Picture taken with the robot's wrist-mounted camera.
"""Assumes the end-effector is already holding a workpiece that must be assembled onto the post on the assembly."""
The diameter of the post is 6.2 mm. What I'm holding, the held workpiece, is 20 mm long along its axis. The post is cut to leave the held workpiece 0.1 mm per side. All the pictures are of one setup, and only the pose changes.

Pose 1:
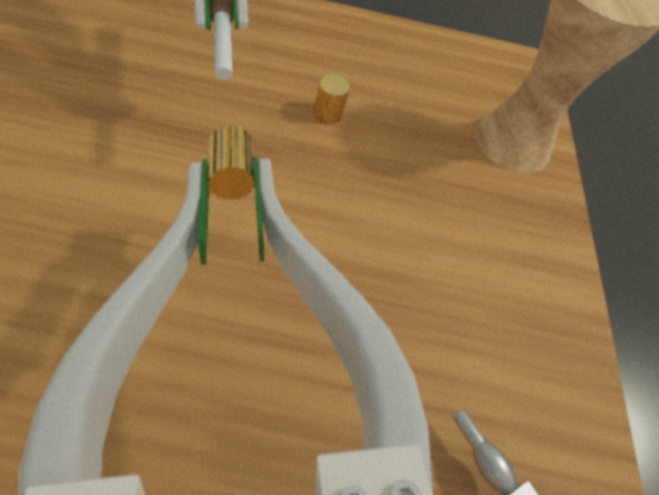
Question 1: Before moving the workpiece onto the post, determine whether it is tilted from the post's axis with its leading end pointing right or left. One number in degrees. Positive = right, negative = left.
1.1
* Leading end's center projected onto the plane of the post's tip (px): (228, 73)
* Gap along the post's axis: 31 mm

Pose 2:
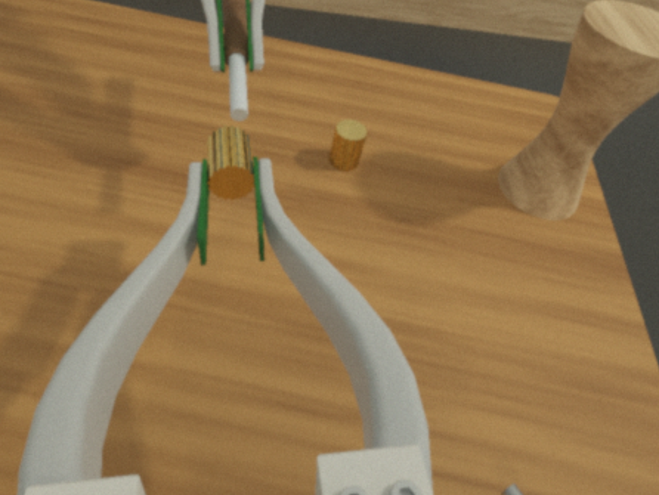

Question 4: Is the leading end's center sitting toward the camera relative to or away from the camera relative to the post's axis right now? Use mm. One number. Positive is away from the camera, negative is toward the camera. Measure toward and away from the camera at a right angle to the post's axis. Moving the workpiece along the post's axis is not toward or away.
0

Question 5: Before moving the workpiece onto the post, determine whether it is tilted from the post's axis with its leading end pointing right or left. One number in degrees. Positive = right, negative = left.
-1.5
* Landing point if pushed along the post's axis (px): (228, 115)
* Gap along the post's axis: 13 mm

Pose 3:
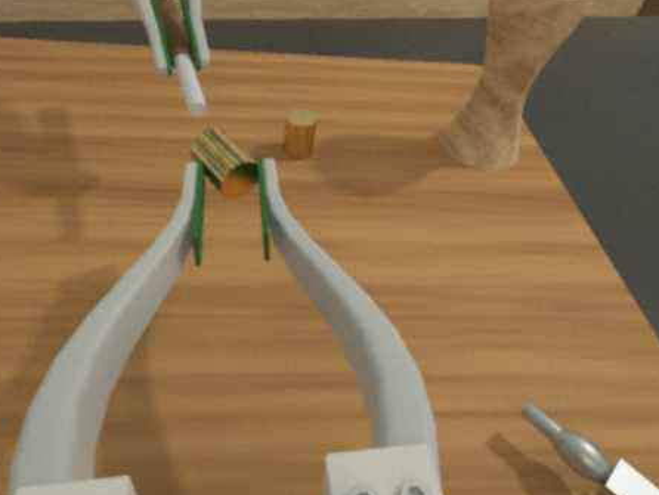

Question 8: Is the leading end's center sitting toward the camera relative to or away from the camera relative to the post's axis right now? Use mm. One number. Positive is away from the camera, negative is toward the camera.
2

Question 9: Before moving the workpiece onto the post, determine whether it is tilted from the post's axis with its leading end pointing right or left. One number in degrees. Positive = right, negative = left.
-17.8
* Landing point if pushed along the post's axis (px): (198, 114)
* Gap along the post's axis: 18 mm

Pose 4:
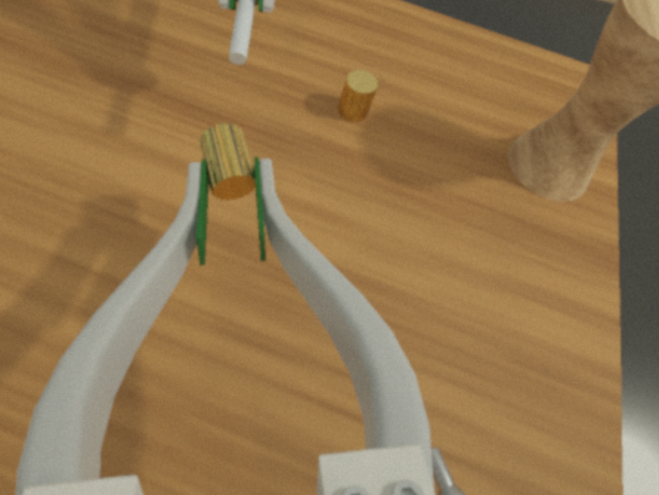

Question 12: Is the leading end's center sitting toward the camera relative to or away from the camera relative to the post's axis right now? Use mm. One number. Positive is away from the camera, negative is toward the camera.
5

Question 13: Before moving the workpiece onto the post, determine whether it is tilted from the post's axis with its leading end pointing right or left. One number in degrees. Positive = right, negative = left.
-19.1
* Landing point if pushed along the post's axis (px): (233, 67)
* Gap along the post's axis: 30 mm
